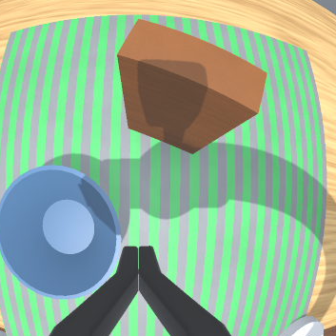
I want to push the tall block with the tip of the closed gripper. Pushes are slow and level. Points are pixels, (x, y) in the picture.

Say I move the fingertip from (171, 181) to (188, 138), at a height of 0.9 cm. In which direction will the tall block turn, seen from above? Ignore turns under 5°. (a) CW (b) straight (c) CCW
c

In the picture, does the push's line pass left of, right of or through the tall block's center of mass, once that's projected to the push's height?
Right of it

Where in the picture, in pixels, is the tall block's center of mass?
(176, 106)

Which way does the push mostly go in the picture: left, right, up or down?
up
